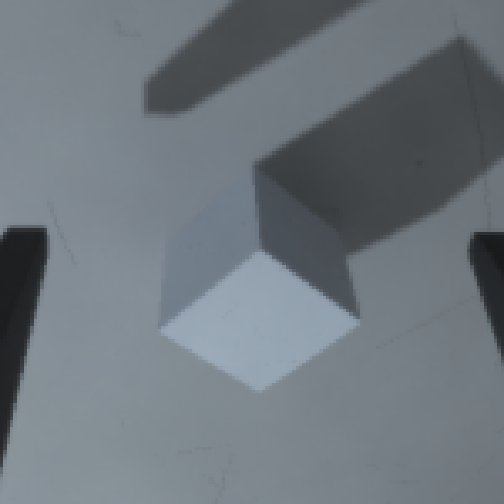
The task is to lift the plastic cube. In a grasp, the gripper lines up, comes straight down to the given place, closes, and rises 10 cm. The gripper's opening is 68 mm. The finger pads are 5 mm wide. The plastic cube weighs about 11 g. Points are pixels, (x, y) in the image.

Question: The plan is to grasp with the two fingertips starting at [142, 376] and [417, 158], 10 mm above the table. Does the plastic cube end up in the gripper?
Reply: Yes
